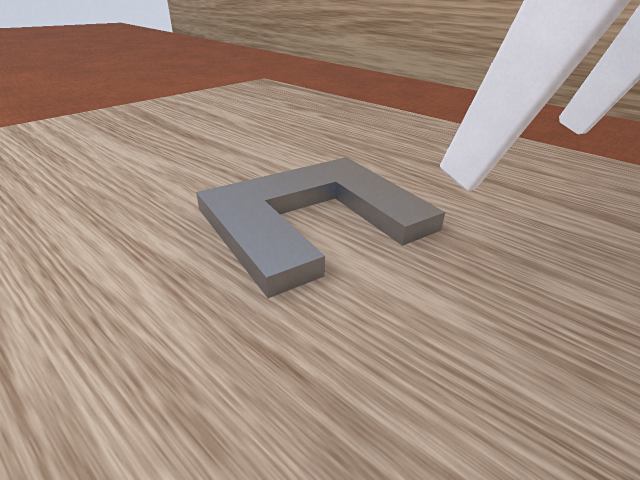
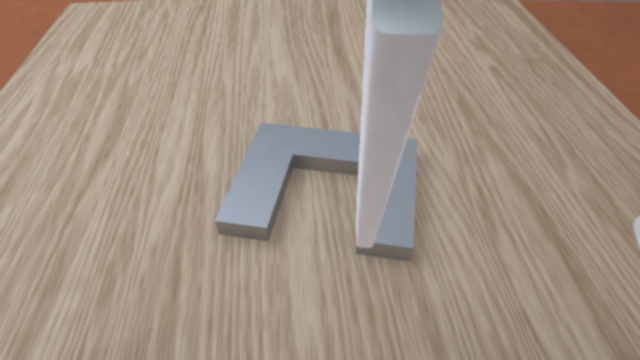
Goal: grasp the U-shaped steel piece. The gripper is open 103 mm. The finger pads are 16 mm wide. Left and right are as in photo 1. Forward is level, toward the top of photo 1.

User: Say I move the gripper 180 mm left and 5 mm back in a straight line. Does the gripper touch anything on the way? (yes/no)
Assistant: no
